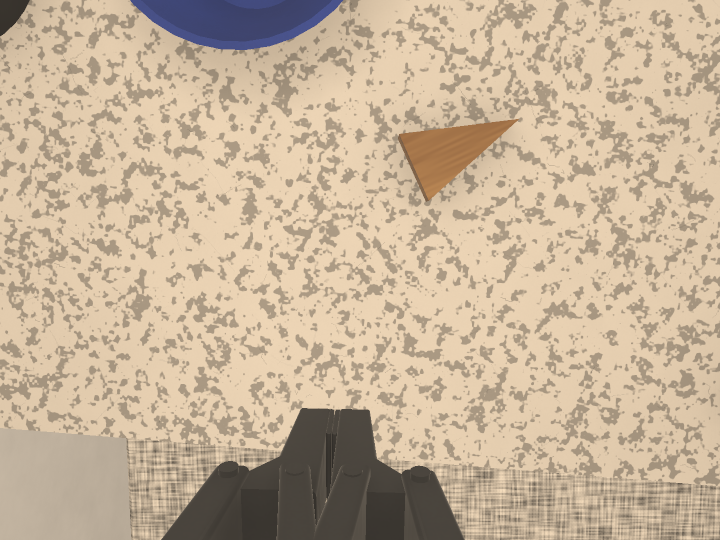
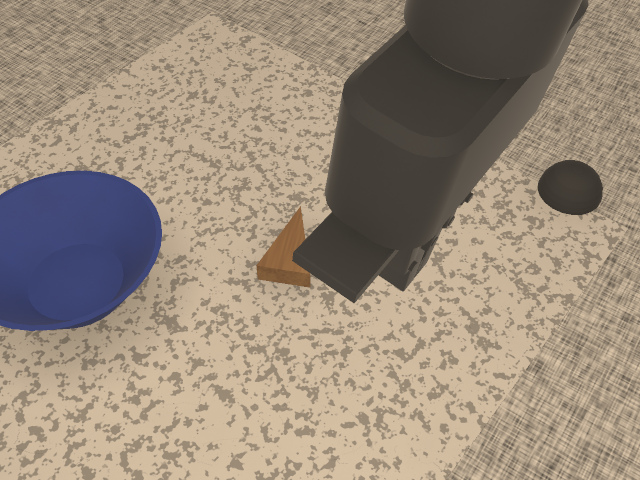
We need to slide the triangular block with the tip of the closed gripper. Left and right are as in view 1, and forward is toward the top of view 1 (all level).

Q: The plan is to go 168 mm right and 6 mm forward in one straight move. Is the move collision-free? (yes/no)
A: yes
